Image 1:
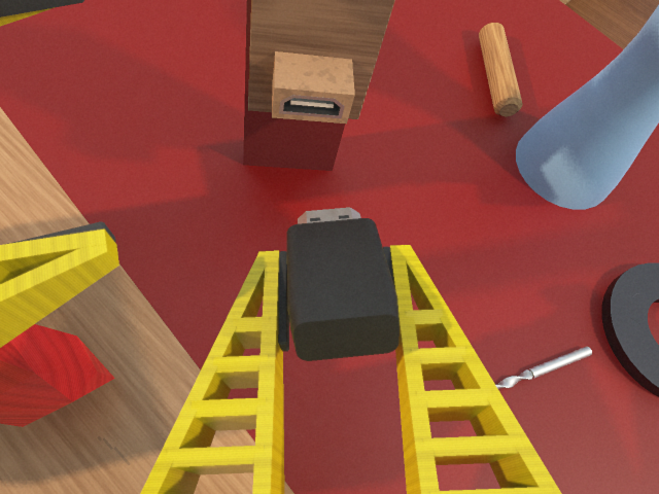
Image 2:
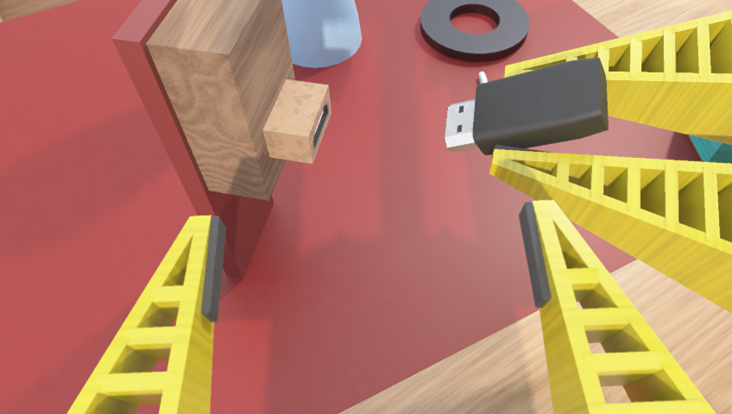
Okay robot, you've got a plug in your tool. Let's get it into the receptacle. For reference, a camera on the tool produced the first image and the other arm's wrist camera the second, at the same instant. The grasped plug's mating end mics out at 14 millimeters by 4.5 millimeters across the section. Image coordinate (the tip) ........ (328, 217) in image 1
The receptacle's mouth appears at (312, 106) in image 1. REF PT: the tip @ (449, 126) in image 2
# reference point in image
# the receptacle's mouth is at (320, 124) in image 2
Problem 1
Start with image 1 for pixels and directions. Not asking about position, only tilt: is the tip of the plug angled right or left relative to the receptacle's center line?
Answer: left

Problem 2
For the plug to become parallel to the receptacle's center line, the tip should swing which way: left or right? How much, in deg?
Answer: right, 3°

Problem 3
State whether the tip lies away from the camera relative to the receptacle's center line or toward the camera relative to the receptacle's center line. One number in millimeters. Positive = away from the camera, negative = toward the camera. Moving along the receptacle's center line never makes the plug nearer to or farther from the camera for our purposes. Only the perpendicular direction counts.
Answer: -3.2

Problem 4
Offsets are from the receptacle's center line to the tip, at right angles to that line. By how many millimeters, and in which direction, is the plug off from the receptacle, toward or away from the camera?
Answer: 3.2 mm toward the camera

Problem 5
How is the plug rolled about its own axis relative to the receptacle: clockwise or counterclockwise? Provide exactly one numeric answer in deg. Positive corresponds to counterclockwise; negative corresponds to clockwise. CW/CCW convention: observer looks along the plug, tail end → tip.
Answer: 11

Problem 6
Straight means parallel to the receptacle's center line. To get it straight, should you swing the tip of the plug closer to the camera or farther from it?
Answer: closer
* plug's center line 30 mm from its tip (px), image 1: (341, 302)
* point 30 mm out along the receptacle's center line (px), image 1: (314, 204)
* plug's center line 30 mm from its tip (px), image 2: (563, 102)
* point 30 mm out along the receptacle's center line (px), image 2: (426, 139)
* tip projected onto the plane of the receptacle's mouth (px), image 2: (321, 108)
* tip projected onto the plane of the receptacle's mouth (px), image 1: (323, 97)
